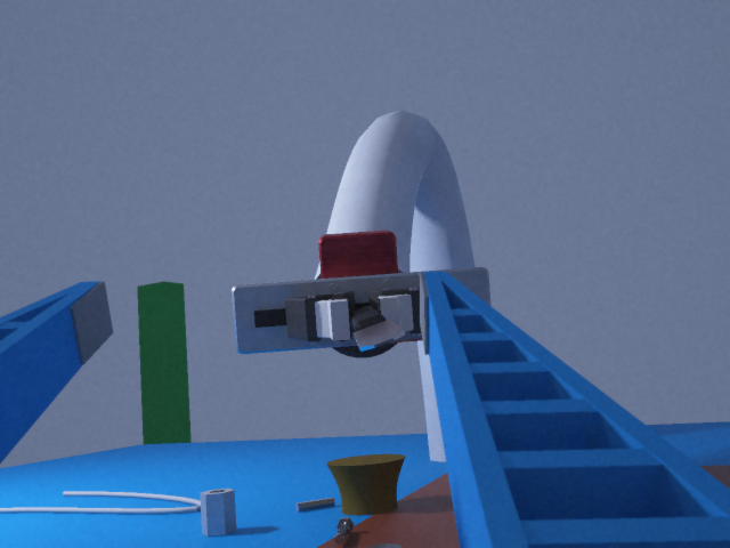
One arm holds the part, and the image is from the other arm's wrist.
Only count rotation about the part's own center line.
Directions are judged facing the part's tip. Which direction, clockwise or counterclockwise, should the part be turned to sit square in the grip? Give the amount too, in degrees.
Clockwise, 16°
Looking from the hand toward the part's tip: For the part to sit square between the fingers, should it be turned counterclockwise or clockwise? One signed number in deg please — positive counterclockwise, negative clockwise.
16
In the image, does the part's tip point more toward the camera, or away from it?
Toward
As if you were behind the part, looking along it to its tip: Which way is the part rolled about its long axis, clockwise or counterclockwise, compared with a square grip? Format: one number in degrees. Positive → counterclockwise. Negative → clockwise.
-16
